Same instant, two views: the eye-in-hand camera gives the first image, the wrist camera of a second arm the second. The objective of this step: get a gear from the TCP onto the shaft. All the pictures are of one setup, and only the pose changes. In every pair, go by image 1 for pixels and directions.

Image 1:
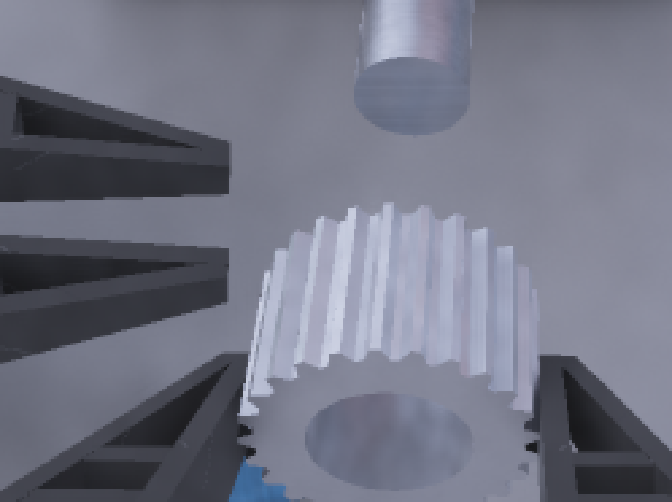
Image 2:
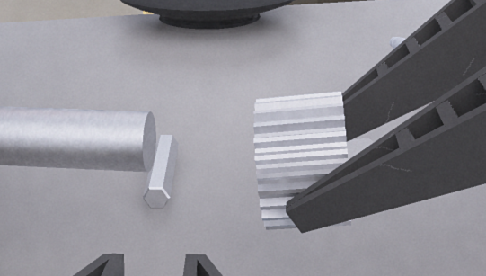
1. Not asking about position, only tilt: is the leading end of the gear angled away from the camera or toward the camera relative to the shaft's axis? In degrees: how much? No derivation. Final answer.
away, 7°
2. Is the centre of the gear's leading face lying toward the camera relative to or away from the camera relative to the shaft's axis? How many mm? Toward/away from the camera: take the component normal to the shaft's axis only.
away, 4.2 mm

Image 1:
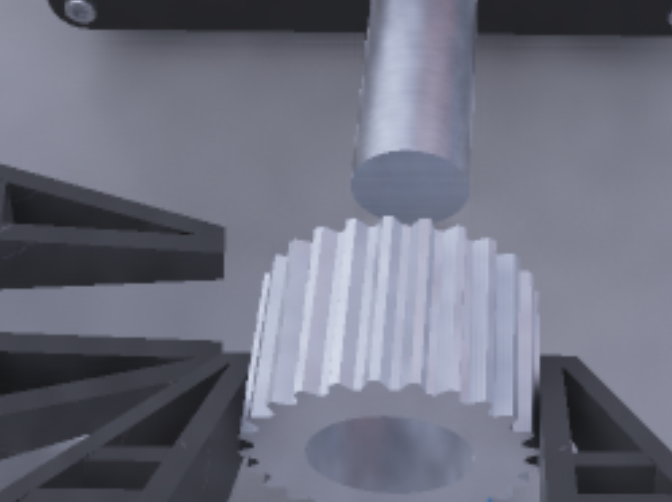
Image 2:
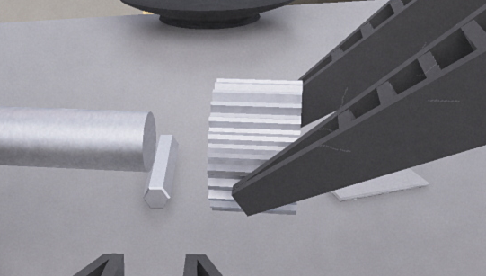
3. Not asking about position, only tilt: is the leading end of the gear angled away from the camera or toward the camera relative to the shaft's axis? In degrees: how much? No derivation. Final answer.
0°
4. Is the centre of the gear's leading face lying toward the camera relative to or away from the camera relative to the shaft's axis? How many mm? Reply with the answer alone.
0.0 mm

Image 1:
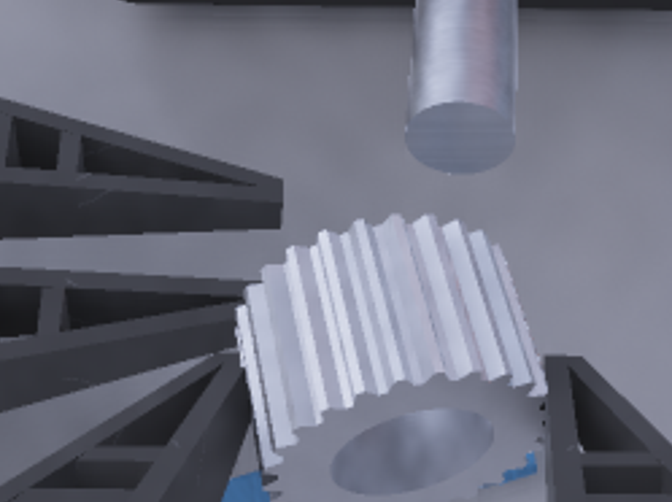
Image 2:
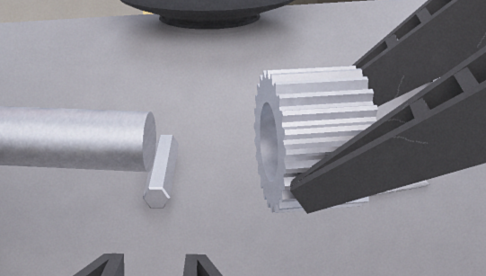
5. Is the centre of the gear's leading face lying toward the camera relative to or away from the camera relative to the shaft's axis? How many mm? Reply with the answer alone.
toward, 3.8 mm
